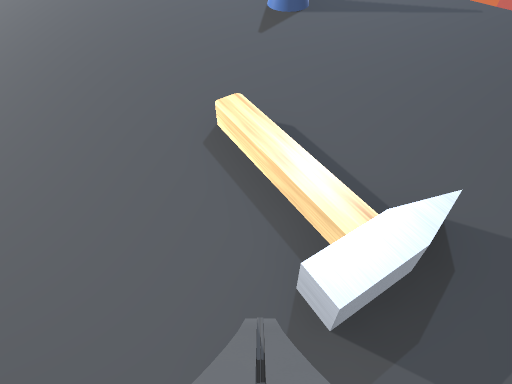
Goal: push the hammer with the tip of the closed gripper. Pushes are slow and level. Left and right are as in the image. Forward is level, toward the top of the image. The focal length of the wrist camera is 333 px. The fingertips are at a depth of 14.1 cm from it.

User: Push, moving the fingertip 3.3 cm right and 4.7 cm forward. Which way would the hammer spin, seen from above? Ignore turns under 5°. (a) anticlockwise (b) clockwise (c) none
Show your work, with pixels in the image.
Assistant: The push goes from (260, 326) to (323, 233).
In the image, it goes mostly up.
The center of mass is at (366, 245). Projected to the push's height, it's at (369, 238).
The push's line passes left of the center of mass.
Pushing up, left of the center of mass, turns it clockwise.
Answer: b

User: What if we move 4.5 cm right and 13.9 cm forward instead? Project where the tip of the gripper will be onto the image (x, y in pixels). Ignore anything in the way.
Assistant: (323, 123)

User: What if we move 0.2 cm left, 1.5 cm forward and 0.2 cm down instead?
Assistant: (256, 295)

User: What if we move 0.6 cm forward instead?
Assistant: (260, 313)

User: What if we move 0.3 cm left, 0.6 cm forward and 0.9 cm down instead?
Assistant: (254, 319)

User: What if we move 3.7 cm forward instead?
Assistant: (259, 251)
